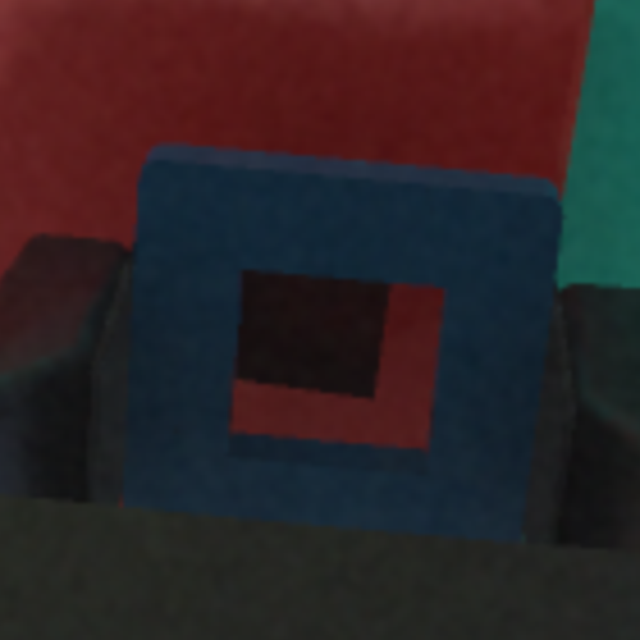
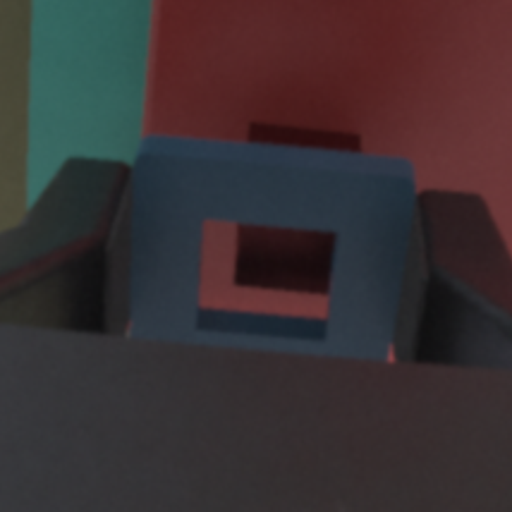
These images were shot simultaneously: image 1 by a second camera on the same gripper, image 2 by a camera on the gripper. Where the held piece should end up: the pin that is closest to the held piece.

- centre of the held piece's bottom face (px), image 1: (336, 350)
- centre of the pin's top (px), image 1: (296, 303)
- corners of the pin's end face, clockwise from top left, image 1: (216, 203), (398, 229), (374, 399), (197, 374)
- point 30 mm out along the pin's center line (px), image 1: (253, 460)
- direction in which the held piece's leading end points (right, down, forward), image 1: [0.01, -0.34, 0.94]
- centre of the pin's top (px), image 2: (298, 245)
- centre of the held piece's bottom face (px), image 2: (267, 259)
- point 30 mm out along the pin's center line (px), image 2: (298, 426)
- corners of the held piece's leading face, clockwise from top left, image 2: (139, 131), (416, 157), (382, 373), (134, 351)
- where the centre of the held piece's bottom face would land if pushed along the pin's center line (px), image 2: (268, 232)
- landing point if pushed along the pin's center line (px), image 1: (341, 326)
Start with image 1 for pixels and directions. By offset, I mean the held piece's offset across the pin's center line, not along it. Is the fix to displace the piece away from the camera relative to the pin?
No
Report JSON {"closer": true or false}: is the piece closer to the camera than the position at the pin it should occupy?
{"closer": false}
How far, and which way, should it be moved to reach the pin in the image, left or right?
3.7 mm left
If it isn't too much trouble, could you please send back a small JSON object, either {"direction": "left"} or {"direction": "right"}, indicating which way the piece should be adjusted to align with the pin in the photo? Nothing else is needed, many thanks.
{"direction": "left"}
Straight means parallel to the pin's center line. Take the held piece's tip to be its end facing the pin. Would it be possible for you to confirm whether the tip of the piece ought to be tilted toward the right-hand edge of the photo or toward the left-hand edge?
It ought to be tilted toward the right-hand edge.
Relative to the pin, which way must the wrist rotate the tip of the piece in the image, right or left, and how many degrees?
Right, 2.3 degrees
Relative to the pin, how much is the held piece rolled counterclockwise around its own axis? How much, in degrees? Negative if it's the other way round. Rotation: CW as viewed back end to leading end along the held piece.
2.4
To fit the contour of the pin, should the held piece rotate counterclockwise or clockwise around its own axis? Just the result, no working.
clockwise
